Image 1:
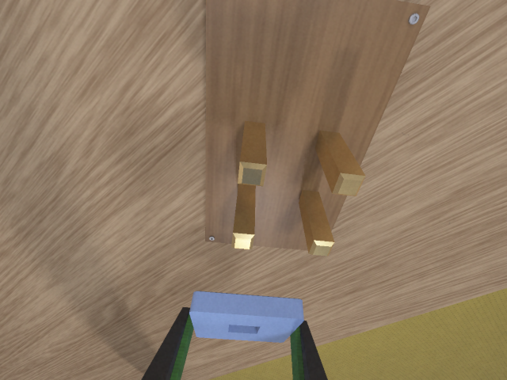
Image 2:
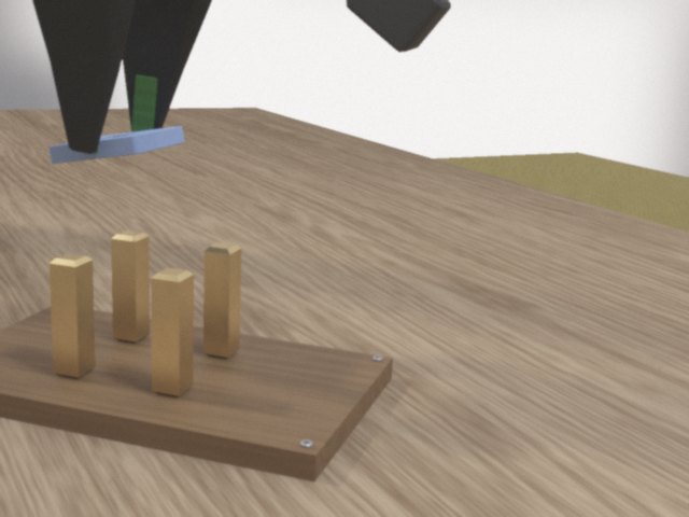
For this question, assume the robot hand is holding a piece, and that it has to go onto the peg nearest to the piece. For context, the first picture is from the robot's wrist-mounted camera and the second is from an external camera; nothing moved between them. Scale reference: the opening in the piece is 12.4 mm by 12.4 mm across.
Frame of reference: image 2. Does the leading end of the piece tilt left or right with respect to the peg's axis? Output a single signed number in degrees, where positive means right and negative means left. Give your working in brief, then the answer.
Leading end at (120, 153)
10 mm back along its center line: (115, 129)
If it were straight, that would be at (119, 129)
The difference has a component of 4.0 px left
At about 2.45 px/mm, that's 4.0 / 2.45 = 1.6 mm
Its tail end leans asin(1.6 / 10) = 9° that way, so its leading end points right
=> 9
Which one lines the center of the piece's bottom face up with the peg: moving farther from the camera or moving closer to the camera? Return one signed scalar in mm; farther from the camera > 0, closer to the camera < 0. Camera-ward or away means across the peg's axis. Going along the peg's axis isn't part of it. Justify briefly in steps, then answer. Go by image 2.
Image 2: leading end at (120, 153), peg at (130, 233)
Image 1: leading end at (244, 311), peg at (242, 243)
Let g be the gap along the axis, d the offset away from image 2's camera, and s the offset to the right in image 2
s ≈ -3.7 mm
In image 2 it looks 33.8 mm out along the axis: 0.97 g + 0.24 d = 33.8
In image 1 it looks 3.0 mm across the axis (right is positive): -0.88 d - 0.48 s = 3.0
Solving: g = 35.2 mm, d = -1.4 mm
=> 1.4
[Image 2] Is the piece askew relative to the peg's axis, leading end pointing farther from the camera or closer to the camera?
closer
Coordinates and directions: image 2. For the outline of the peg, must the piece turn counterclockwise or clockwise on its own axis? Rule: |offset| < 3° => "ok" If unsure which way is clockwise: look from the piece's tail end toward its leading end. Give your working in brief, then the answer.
Across its leading end, its midline runs from (78, 157) to (163, 148)
Matched to the peg, that would run from (78, 157) to (163, 148)
So it's rolled about 0°
=> ok
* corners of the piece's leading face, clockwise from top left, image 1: (193, 290), (303, 298), (282, 326), (199, 320)
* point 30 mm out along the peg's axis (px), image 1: (238, 296)
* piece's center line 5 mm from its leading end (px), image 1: (243, 323)
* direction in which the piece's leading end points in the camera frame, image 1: [0.03, -0.74, 0.67]
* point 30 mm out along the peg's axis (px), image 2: (129, 164)
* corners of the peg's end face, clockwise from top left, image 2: (116, 234), (126, 230), (143, 232), (133, 236)
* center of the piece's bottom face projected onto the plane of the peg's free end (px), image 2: (121, 234)
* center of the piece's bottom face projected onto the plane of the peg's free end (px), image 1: (247, 247)
